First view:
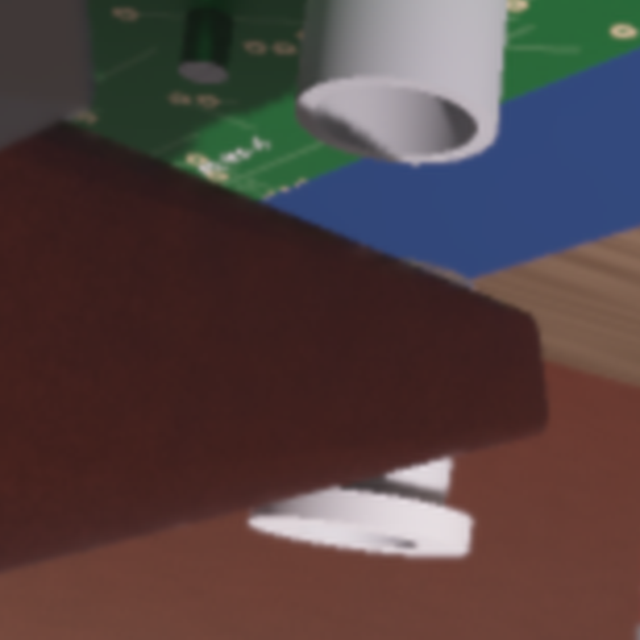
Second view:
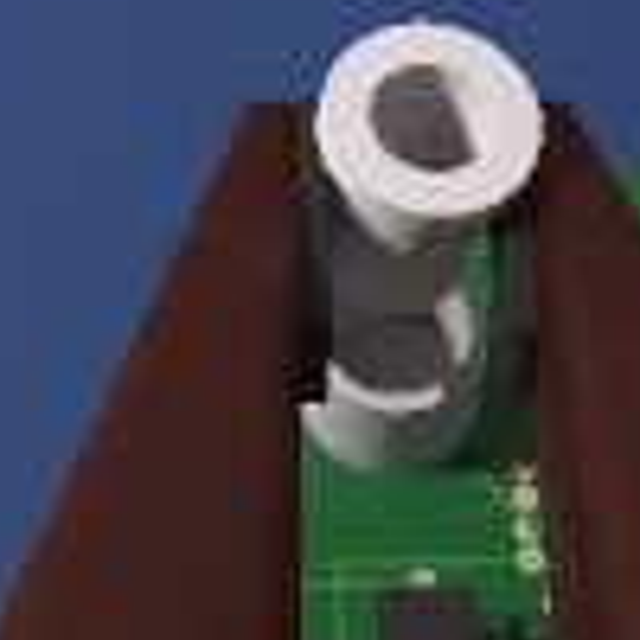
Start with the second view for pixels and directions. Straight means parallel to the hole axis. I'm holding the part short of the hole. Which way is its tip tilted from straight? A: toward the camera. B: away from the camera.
A
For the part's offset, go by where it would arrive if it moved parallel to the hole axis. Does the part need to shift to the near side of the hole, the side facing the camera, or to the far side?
near
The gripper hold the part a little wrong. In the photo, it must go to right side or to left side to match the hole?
Right side
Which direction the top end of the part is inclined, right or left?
It is inclined to the right.
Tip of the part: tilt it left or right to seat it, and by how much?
Right by 6°
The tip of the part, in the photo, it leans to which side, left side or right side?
left
